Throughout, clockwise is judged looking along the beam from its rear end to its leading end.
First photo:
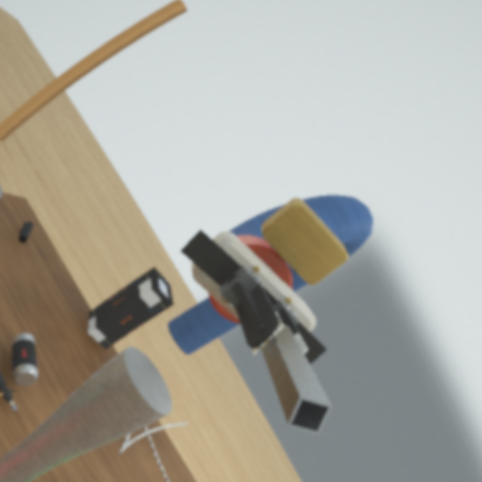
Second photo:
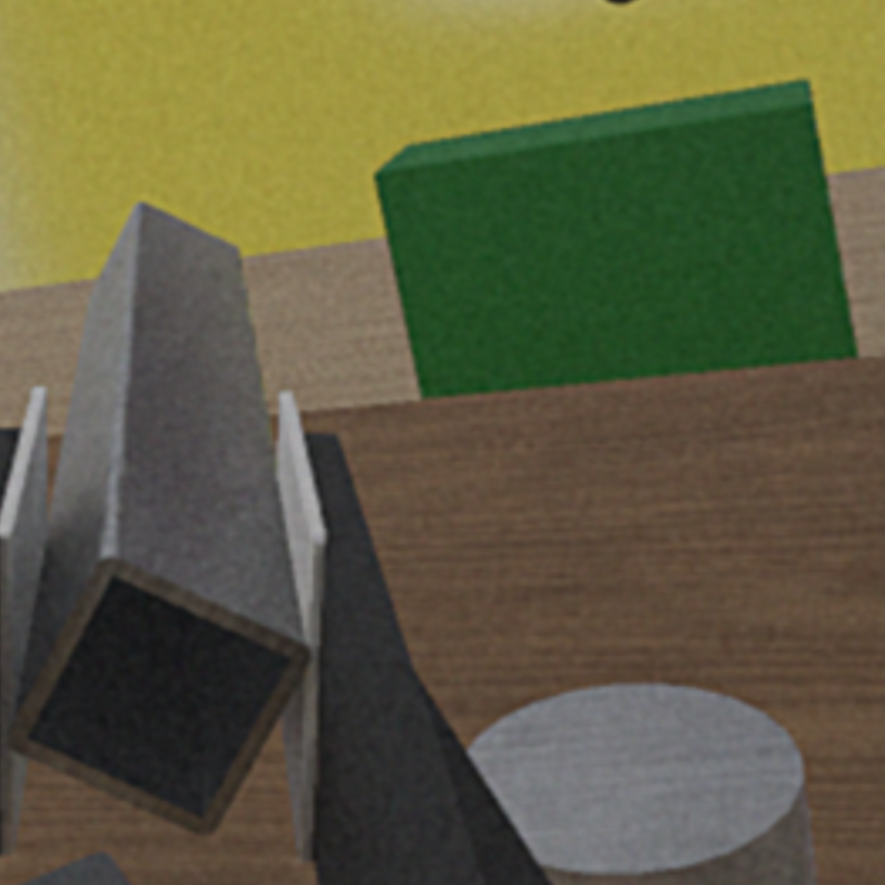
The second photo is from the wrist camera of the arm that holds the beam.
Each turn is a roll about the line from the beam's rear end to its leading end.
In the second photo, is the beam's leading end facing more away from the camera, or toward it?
Away

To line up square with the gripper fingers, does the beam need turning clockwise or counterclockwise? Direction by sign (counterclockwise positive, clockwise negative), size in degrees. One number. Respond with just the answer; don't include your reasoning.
+26

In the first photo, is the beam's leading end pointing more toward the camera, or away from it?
Toward
